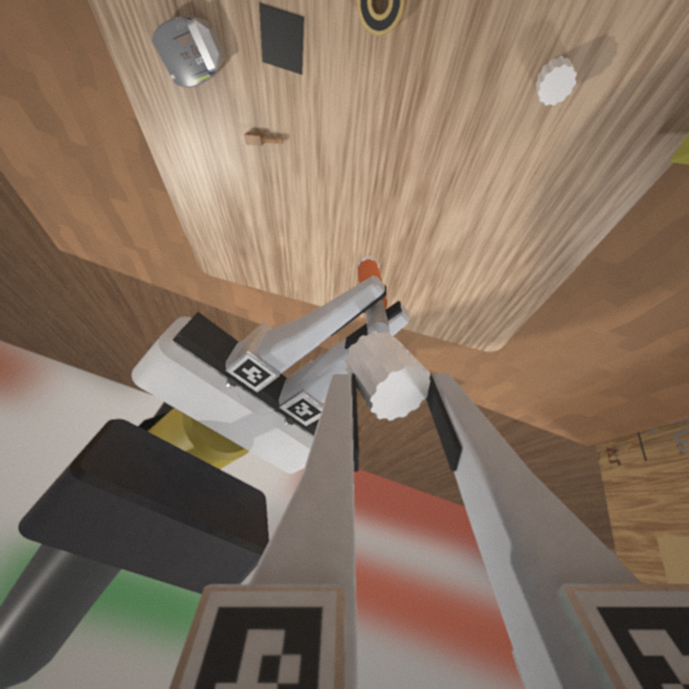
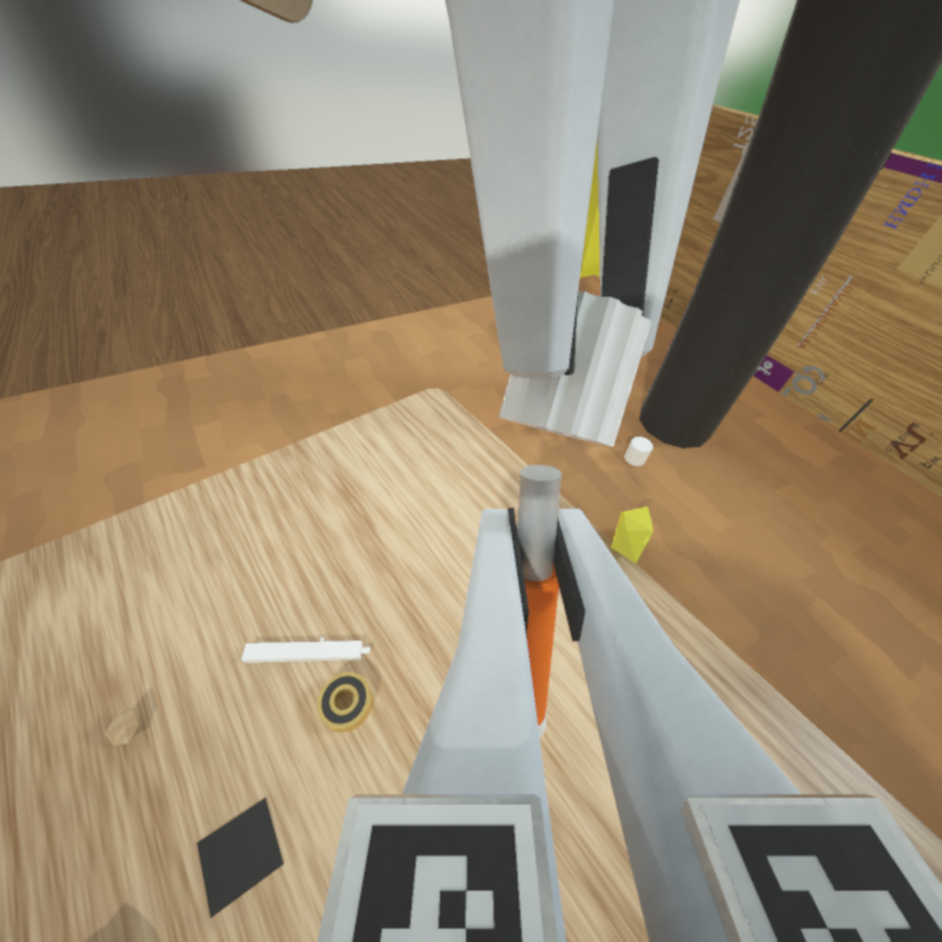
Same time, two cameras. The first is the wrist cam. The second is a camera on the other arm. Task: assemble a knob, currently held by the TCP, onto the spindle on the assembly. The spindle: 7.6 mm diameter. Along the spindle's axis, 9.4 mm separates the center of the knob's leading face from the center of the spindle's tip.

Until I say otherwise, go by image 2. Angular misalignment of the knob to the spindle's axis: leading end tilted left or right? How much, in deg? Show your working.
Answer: Leading end at [554, 431]
10 mm back along its center line: [571, 371]
If it were straight, that would be at [559, 369]
The difference has a component of 12.7 px right
At about 6.42 px/mm, that's 12.7 / 6.42 = 2.0 mm
Its rear end leans asin(2.0 / 10) = 12° that way, so its leading end points left
Answer: 12 degrees left

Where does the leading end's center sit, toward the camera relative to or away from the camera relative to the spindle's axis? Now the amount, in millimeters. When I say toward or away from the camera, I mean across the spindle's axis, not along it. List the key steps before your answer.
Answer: Image 2: leading end at [554, 431], spindle at [540, 472]
Image 1: leading end at [372, 356], spindle at [378, 331]
Let g be the gap along the axis, d the offset away from image 2's camera, and s the offset to the right in image 2
s ≈ 1.8 mm
In image 2 it looks 7.0 mm out along the axis: 0.92 g + 0.38 d = 7.0
In image 1 it looks -3.5 mm across the axis (right is positive): 0.94 d + 0.35 s = -3.5
Solving: g = 9.4 mm, d = -4.4 mm
Answer: 4.4 mm toward

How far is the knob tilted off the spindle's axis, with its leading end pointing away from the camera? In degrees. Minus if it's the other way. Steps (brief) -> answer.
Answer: If it were straight, the knob would be seen about 73° from end-on
It's seen about 92° from end-on
Its rear end leans 92 - 73 = 19° away from the camera, so its leading end points toward the camera
Answer: -19
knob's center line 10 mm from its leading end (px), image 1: [386, 375]
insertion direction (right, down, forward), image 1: [0.00, -0.56, 0.83]
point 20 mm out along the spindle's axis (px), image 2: [548, 361]
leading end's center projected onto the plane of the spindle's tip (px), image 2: [550, 482]
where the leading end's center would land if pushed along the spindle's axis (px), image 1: [370, 341]
